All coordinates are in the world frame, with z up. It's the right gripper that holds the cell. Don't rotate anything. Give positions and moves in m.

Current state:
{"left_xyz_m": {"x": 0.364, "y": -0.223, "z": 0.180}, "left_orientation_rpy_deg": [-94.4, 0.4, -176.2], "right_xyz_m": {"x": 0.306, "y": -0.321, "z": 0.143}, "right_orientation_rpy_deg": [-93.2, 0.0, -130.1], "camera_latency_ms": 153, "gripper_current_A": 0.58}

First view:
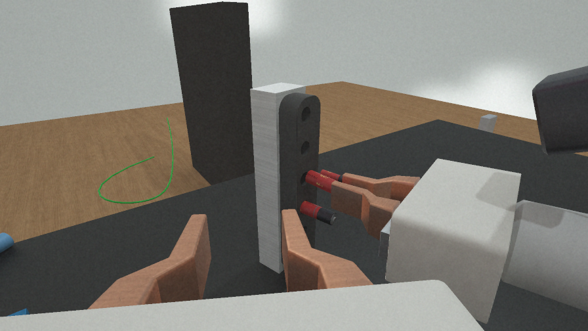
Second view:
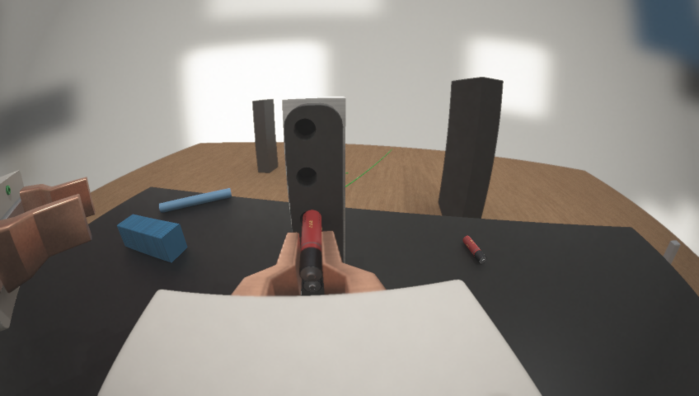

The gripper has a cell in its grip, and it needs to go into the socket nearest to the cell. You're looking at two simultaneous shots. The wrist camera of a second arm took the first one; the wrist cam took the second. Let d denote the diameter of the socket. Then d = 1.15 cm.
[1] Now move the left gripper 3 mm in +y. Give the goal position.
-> {"x": 0.364, "y": -0.220, "z": 0.180}

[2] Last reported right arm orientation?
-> [-93.2, 0.0, -130.1]
